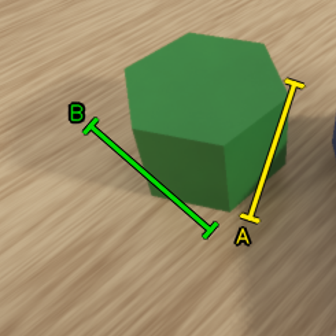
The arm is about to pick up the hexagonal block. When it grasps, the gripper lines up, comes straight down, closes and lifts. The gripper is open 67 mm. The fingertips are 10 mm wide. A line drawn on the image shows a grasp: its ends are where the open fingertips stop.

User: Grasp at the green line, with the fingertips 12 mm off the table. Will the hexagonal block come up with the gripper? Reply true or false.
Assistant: false
